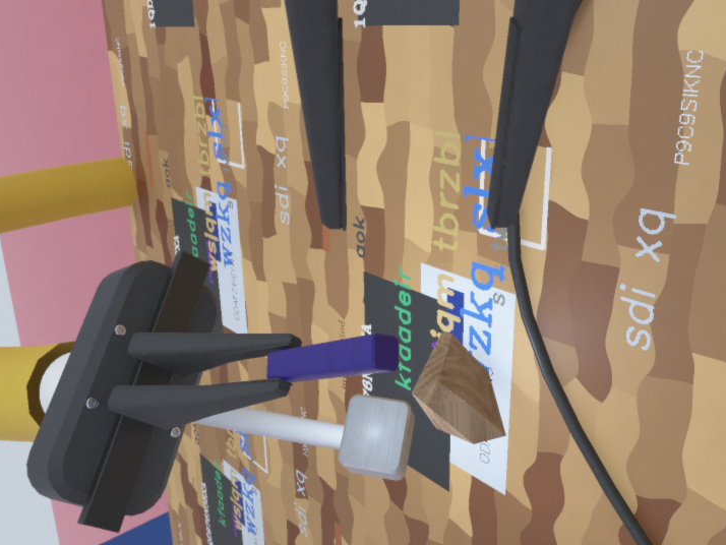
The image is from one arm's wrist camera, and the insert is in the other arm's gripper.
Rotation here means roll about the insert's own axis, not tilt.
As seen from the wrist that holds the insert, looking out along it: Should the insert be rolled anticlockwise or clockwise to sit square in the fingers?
Anticlockwise

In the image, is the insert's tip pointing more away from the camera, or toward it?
Toward

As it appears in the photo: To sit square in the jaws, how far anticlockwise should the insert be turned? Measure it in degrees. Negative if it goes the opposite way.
-15

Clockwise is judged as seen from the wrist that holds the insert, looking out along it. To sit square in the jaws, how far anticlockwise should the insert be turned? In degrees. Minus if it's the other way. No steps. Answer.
+15

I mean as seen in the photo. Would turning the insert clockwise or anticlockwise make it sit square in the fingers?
Clockwise
